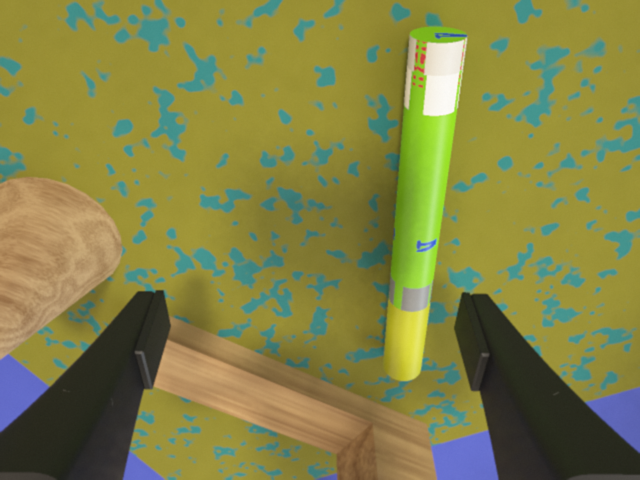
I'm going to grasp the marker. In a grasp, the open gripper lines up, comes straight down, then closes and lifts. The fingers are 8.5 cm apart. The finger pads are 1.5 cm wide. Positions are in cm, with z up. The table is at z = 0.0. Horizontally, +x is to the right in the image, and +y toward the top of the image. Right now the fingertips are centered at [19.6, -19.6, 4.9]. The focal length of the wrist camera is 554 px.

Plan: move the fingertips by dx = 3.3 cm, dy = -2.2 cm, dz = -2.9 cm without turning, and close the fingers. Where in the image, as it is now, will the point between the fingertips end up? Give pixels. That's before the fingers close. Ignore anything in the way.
[405, 295]

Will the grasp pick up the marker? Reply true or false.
false

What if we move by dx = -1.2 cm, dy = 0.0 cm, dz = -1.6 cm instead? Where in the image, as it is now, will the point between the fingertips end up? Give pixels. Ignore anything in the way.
[275, 273]

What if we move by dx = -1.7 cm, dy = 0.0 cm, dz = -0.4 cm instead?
[257, 298]

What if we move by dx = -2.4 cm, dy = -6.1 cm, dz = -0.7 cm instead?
[248, 415]

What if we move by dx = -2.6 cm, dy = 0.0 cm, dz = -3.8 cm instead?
[239, 232]

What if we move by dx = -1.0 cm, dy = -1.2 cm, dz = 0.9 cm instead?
[279, 360]
